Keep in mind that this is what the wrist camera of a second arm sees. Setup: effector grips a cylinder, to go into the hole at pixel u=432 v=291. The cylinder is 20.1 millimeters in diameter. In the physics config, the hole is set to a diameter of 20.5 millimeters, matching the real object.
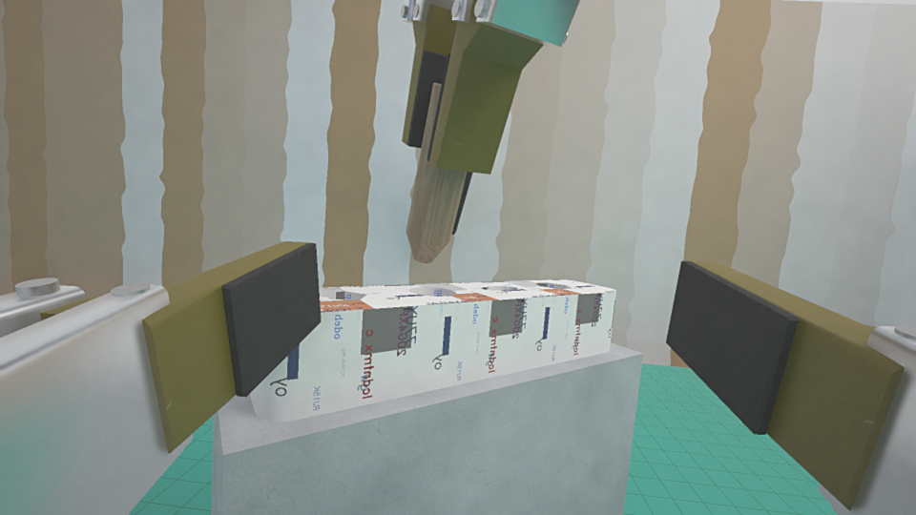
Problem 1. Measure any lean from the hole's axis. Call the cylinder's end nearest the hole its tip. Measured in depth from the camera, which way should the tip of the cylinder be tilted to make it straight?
Toward the camera
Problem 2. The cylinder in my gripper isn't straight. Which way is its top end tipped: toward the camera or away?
Toward the camera.
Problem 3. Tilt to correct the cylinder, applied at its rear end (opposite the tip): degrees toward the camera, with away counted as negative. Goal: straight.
-20°
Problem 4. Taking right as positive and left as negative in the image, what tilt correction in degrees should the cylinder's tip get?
8°
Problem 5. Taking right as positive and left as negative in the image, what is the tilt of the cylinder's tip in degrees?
-8°
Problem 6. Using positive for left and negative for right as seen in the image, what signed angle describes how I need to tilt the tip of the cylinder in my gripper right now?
-8°
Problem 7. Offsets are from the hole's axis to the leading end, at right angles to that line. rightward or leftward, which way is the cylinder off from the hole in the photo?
leftward
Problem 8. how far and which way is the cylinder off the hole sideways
5.1 mm left
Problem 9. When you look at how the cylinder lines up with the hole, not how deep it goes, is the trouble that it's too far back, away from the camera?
Yes
